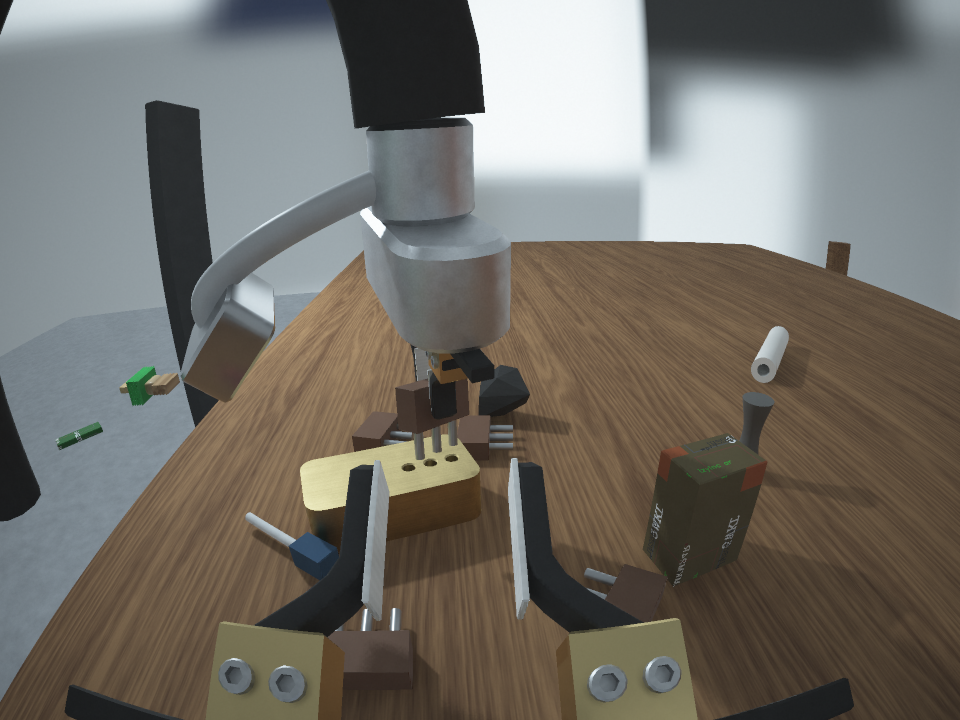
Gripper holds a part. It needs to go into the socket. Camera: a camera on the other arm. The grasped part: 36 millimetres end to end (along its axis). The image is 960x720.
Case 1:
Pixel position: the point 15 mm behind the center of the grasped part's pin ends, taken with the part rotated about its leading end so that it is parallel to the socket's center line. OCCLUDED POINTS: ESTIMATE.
[435, 425]
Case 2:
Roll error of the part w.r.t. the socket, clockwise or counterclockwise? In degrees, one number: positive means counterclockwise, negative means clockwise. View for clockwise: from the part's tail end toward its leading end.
30
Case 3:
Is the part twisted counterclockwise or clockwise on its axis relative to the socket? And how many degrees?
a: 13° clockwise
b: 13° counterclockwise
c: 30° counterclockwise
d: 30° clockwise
c
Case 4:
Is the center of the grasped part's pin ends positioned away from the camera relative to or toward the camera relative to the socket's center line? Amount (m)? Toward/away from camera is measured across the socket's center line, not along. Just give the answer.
Toward, 0.011 m
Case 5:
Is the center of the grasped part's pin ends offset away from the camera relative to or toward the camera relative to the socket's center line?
Toward
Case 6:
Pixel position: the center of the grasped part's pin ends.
[437, 451]
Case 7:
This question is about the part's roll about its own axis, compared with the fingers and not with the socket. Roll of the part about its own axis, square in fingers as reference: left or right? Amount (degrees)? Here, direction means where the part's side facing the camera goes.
Right, 29°
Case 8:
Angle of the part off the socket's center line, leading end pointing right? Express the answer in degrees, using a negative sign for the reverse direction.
0
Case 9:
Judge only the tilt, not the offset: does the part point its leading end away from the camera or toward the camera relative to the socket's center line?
Toward
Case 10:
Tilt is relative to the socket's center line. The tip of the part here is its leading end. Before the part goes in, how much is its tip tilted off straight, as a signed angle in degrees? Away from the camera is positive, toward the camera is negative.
-11°
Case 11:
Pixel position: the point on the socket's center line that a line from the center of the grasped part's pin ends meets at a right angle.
[428, 441]
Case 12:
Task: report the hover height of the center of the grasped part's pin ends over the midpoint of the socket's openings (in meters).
0.013 m
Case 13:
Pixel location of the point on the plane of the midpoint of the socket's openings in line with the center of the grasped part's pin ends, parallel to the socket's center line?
[439, 473]
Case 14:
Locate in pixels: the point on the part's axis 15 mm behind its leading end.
[435, 422]
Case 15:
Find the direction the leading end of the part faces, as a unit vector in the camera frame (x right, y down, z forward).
[0.04, 0.98, 0.18]
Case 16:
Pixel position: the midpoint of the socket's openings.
[430, 462]
